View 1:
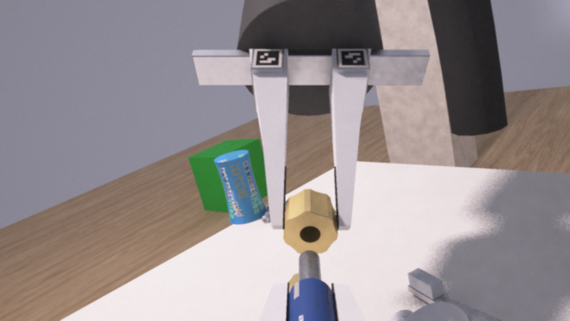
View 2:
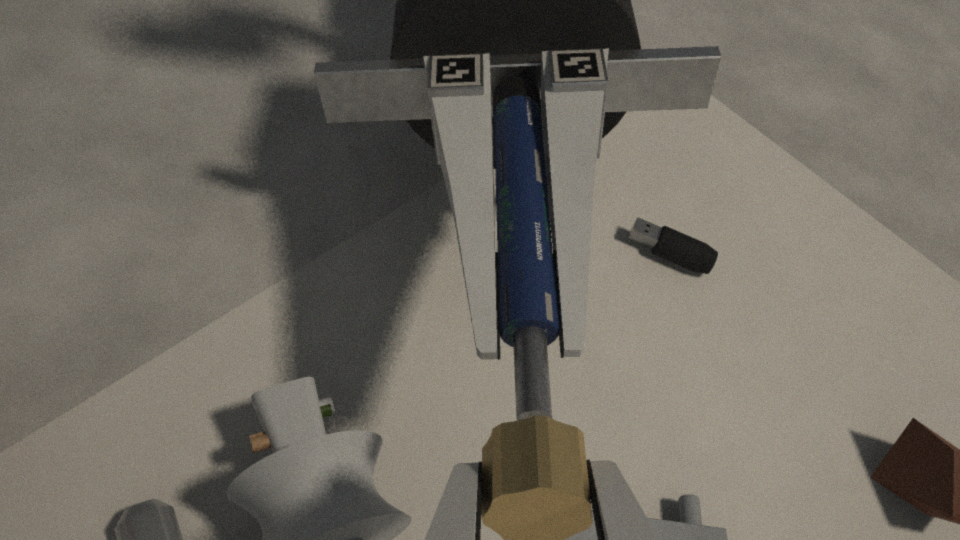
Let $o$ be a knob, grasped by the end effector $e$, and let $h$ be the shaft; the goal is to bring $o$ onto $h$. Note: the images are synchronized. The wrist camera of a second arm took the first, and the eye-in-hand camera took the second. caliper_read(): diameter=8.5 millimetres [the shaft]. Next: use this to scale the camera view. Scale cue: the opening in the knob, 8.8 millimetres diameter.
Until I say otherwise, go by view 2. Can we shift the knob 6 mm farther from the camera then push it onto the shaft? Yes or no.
No. Swing the knob's tail end 9 degrees farther from the camera, pivoting on its leading end. Then make that move, and slide it straight on.
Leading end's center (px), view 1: (310, 234)
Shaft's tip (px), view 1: (309, 259)
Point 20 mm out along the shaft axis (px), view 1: (308, 235)
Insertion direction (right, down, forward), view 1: [-0.03, 0.34, -0.94]
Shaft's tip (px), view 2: (534, 419)
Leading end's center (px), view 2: (534, 446)
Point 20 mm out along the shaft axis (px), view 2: (539, 502)
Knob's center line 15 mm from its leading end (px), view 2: (537, 508)
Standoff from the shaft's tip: 10 mm
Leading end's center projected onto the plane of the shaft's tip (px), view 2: (532, 407)
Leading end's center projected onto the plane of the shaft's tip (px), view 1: (310, 246)
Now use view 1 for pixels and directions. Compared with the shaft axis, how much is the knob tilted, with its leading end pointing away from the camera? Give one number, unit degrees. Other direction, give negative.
9
